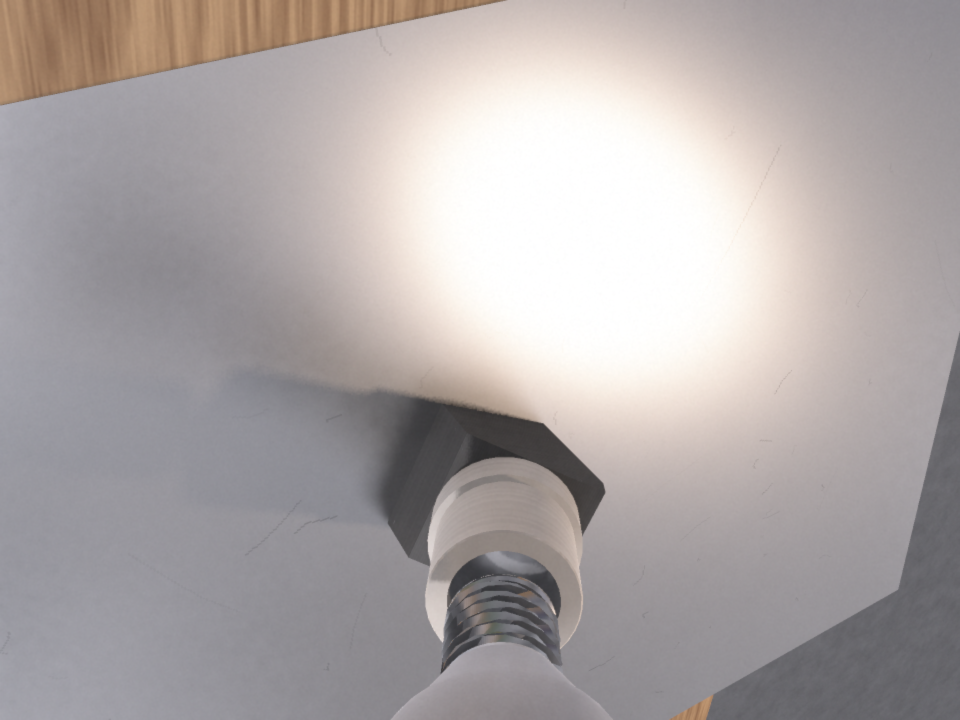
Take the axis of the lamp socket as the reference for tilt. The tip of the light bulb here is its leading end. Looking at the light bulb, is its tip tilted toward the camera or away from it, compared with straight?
toward

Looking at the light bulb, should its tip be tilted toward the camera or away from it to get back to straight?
away
